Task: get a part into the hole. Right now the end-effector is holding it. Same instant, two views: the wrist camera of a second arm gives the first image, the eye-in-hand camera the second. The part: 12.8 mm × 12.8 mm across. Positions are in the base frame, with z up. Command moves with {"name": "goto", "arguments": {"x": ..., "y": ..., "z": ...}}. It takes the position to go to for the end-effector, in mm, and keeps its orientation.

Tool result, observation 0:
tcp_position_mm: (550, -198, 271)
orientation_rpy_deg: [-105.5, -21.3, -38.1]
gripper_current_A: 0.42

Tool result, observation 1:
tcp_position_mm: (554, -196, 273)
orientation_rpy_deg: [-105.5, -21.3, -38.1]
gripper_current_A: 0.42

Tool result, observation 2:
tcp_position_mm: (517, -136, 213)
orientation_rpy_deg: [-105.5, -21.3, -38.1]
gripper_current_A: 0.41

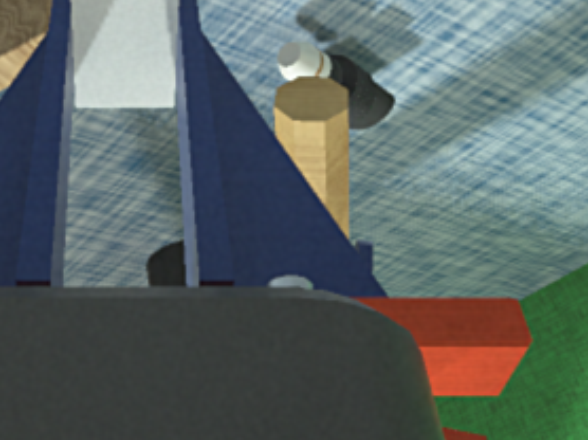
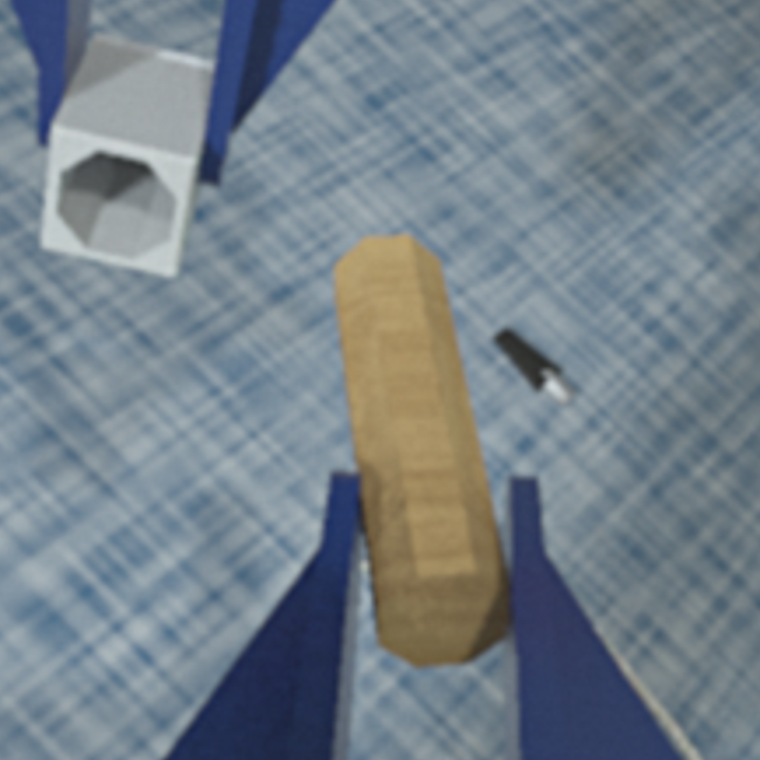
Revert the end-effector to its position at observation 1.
{"name": "goto", "arguments": {"x": 554, "y": -196, "z": 273}}
